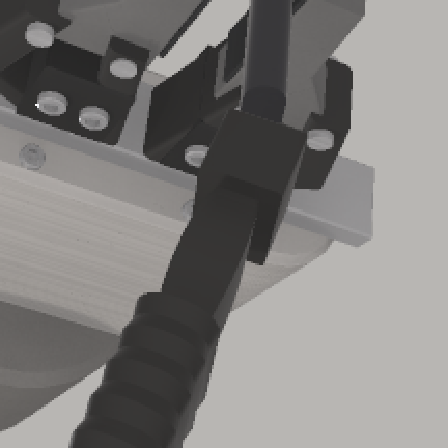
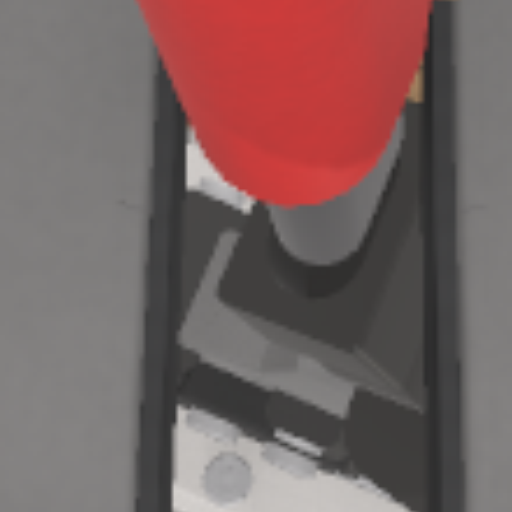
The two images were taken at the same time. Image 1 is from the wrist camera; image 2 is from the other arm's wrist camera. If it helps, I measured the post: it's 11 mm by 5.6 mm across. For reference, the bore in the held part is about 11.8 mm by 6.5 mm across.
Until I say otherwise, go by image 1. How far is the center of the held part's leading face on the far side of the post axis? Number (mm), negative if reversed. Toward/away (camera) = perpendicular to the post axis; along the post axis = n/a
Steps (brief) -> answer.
Leading end at (259, 158), post at (261, 114)
Gap along the axis ≈ 6.8 mm
Pushed straight on, it lands at (262, 119)
Its miss has a component of 4.1 px further from the camera
Scale that way ≈ 5.13 px/mm
Offset = 4.1 / 5.13 = 0.8 mm
So: 0.8
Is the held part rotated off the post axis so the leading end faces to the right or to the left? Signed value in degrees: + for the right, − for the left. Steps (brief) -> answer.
Leading end at (259, 158)
30 mm back along its center line: (173, 349)
If it were straight, that would be at (242, 365)
The difference has a component of 70.2 px to the left
At about 8.95 px/mm, that's 70.2 / 8.95 = 7.8 mm
Its rear end leans asin(7.8 / 30) = 15° that way, so its leading end points to the right
So: 15
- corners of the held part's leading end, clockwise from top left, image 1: (228, 105), (309, 132), (288, 207), (215, 182)
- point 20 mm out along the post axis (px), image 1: (251, 239)
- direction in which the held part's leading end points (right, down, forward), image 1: [0.40, -0.76, 0.51]
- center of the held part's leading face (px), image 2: (333, 204)
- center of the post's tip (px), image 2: (338, 173)
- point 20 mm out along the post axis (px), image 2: (349, 231)
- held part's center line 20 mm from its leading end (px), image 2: (411, 288)
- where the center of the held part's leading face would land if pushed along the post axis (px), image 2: (329, 184)
